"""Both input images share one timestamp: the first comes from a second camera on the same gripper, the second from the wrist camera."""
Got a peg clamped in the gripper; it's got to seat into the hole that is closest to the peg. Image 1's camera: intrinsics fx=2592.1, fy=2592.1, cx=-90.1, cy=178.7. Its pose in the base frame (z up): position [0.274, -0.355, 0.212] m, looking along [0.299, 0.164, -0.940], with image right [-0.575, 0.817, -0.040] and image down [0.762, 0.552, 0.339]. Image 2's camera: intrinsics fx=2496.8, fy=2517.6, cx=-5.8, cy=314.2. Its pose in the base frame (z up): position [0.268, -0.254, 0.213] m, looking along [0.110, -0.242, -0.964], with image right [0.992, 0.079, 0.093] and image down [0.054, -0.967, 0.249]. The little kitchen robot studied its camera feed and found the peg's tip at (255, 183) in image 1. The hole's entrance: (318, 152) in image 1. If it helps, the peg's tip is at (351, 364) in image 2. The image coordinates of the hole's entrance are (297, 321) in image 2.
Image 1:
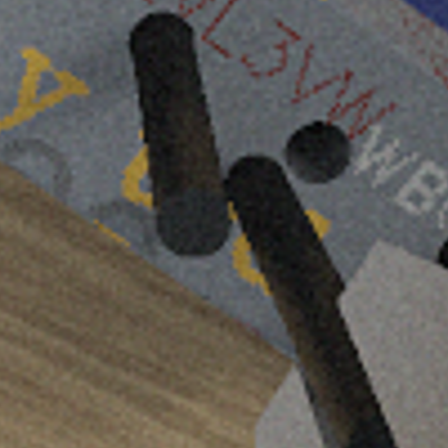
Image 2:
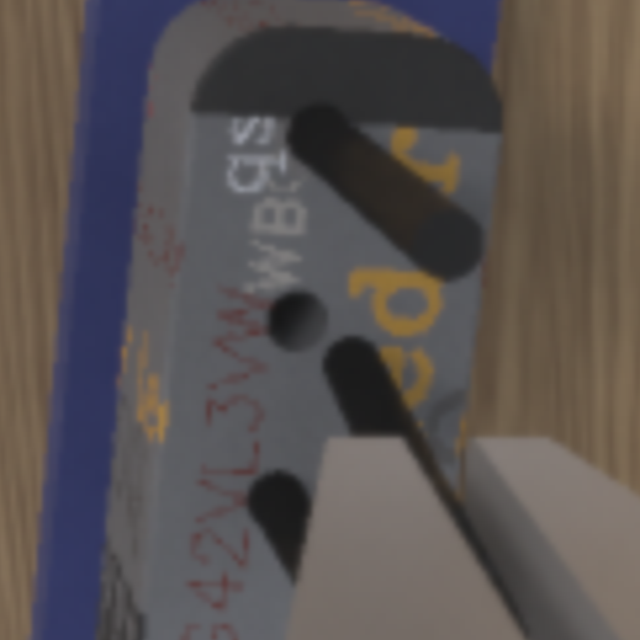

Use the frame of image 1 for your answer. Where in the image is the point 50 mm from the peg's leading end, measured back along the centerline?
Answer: (370, 416)
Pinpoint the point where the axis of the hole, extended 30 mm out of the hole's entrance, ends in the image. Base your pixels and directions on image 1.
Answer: (368, 307)
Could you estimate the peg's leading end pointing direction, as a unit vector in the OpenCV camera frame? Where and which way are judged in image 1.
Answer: [0.00, -0.26, 0.97]
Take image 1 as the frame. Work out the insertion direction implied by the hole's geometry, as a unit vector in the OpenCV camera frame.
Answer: [0.04, -0.34, 0.94]
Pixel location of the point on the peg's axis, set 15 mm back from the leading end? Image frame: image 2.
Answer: (380, 422)
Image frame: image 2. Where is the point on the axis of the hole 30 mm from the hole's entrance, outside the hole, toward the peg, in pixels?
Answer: (392, 436)
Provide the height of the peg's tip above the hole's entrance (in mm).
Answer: 1.6 mm
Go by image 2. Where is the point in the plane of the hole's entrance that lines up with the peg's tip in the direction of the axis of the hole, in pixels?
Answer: (347, 358)
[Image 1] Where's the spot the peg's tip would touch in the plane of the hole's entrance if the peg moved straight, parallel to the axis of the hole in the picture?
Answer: (253, 176)
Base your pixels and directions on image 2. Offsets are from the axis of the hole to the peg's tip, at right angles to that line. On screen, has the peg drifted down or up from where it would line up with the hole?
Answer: Down
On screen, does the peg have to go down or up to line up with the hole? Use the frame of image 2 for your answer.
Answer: Up
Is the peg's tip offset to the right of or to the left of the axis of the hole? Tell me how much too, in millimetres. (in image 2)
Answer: Right, 4.1 mm
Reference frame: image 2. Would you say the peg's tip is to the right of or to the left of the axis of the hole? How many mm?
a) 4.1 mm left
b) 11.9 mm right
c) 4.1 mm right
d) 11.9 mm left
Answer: c
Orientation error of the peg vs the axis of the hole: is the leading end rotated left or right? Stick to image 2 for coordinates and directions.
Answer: Right
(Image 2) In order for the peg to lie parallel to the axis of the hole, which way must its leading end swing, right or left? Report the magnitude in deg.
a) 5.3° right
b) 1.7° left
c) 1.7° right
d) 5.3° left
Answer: d
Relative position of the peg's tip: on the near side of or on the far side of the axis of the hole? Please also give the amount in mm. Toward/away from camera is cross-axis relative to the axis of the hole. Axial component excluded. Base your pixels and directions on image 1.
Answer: Far side, 0.4 mm
